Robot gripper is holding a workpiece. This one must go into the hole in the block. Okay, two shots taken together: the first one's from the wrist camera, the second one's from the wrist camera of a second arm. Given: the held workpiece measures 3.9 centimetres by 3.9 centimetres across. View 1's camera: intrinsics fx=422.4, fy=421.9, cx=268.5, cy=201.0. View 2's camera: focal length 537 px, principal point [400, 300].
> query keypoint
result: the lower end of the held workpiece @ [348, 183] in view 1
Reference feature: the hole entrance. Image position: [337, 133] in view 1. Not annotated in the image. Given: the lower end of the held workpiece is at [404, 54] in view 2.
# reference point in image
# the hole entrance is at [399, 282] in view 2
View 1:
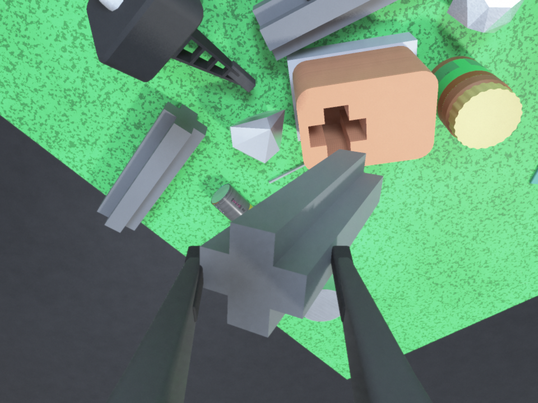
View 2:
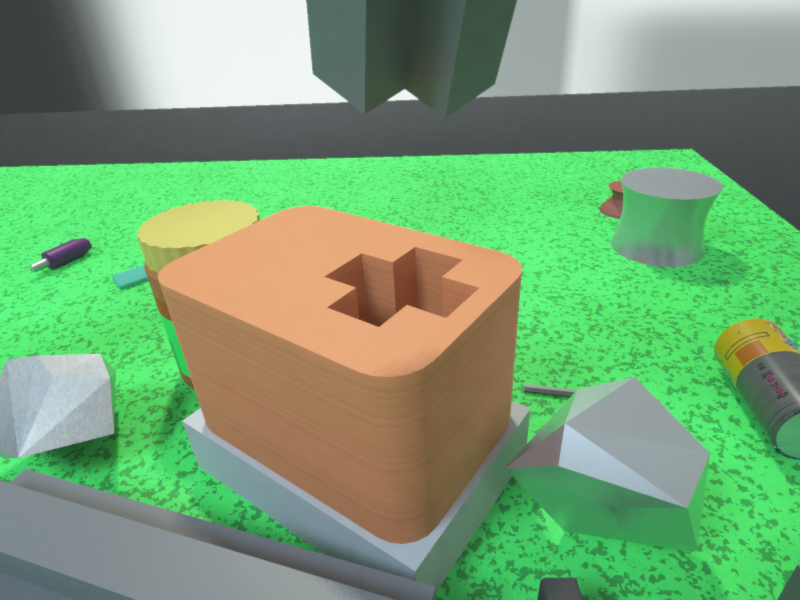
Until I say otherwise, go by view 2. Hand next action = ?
Swing the workpiece's back end 5.9 degrees left and 29.2 degrees away from the camera, pivoting on its leading end. Turn it 9.0 degrees counterclockwise, as seen from its back end. Move the workpiece 4.0 mm left and 3.1 mm toward the camera. Then push it straight in.
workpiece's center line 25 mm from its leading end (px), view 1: [336, 194]
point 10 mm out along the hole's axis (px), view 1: [339, 139]
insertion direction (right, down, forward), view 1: [0.00, -0.58, 0.81]
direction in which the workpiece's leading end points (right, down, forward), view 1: [0.42, -0.29, 0.86]
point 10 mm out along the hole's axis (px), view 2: [397, 248]
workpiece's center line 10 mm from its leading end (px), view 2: [408, 10]
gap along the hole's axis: 55.8 mm
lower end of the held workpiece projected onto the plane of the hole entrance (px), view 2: [413, 275]
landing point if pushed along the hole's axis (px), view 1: [336, 139]
